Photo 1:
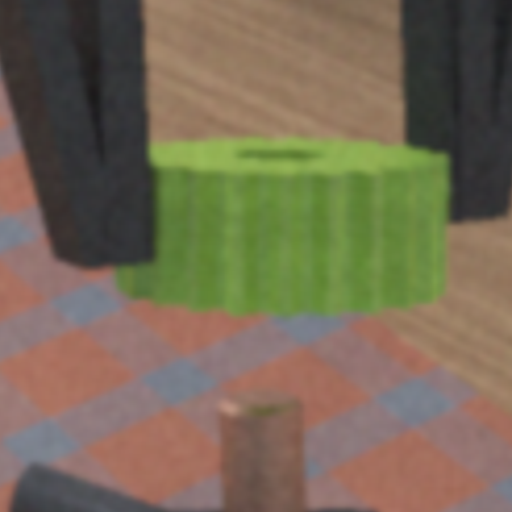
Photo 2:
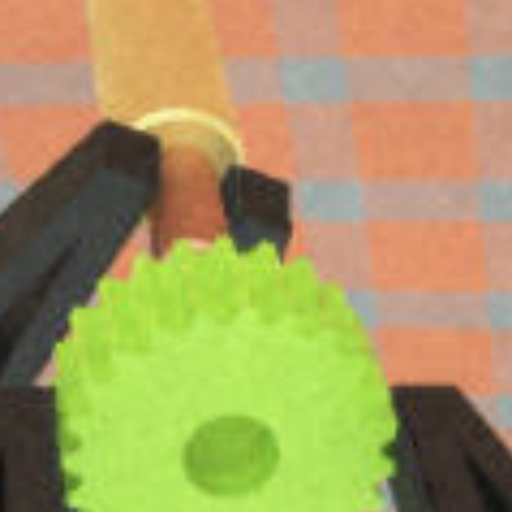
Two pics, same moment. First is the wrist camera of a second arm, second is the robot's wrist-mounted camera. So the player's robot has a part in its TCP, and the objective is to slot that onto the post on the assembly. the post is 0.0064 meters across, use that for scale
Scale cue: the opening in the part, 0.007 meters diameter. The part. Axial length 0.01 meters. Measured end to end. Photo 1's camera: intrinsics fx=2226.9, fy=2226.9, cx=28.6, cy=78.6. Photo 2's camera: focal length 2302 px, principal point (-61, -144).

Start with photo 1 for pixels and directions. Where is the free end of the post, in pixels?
(260, 397)
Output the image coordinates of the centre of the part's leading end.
(279, 287)
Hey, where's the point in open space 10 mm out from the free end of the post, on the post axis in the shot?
(254, 267)
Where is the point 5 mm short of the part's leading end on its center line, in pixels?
(279, 220)
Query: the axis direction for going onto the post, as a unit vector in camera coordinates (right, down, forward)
[0.05, 0.99, 0.10]
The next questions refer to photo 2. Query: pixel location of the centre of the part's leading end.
(210, 379)
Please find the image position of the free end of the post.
(196, 279)
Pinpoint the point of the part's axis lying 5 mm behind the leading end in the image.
(220, 417)
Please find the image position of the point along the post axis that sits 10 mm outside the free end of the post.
(209, 349)
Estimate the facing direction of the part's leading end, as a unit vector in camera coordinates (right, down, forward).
[-0.04, -0.35, 0.94]
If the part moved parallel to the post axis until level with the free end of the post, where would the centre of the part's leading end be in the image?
(198, 315)
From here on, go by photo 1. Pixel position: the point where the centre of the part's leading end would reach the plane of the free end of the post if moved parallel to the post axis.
(283, 406)
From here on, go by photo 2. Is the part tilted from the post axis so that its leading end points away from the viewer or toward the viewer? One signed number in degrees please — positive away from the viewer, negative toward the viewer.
-1
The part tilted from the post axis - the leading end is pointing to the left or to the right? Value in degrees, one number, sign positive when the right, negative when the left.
-3
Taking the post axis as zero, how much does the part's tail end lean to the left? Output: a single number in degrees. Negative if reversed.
-3
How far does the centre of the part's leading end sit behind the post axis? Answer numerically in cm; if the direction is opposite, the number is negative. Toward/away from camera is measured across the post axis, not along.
0.32
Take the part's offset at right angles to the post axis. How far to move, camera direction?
3.2 mm toward the camera.
